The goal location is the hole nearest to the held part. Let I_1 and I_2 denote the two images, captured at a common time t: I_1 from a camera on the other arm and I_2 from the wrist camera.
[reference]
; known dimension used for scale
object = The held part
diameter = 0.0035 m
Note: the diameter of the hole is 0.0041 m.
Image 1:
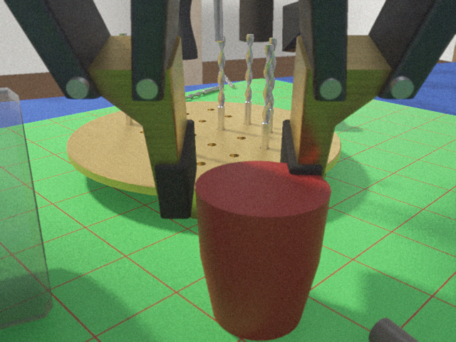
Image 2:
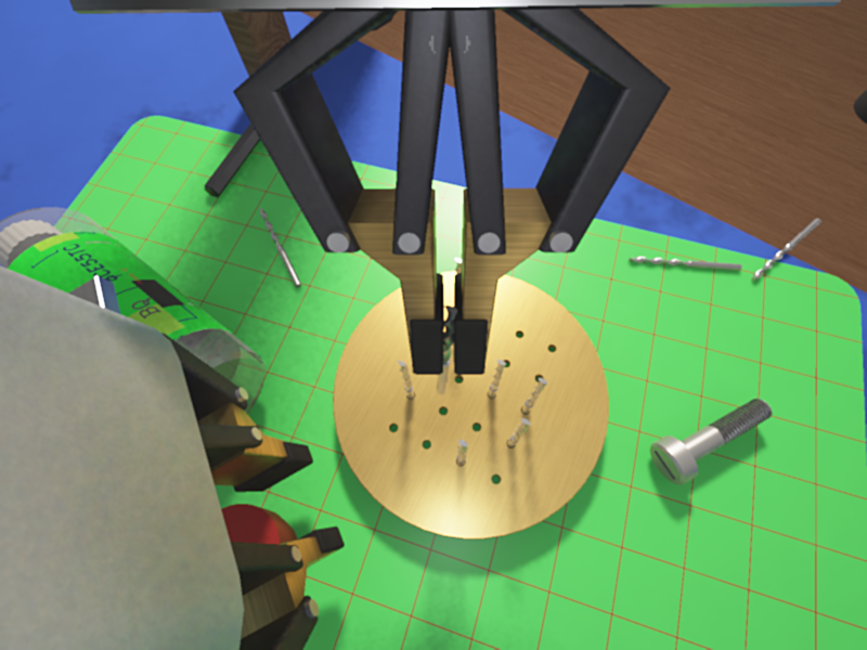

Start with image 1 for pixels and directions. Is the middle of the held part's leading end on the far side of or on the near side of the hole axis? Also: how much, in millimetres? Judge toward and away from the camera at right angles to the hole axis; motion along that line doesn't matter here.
1.7 mm to the near side
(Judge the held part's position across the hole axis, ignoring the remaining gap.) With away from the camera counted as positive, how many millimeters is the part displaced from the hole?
-1.7 mm
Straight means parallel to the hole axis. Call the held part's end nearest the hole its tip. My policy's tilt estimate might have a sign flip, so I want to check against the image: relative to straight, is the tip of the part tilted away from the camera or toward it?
The tip is tilted toward the camera.
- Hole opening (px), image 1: (212, 144)
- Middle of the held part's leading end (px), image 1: (219, 41)
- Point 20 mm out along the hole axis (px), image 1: (212, 98)
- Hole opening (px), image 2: (443, 411)
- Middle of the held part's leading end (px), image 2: (441, 390)
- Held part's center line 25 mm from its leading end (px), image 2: (444, 361)
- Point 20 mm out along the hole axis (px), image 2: (442, 398)
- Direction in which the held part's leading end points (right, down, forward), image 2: [-0.04, 0.47, 0.88]
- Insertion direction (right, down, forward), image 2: [0.02, 0.41, 0.91]
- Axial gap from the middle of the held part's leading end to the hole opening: 42.7 mm
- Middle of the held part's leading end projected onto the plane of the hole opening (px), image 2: (442, 418)
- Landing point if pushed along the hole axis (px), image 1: (218, 146)
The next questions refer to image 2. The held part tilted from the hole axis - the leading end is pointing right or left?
Left
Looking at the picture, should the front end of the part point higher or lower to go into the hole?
higher
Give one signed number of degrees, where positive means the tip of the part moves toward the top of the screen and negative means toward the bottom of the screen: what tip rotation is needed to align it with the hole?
4
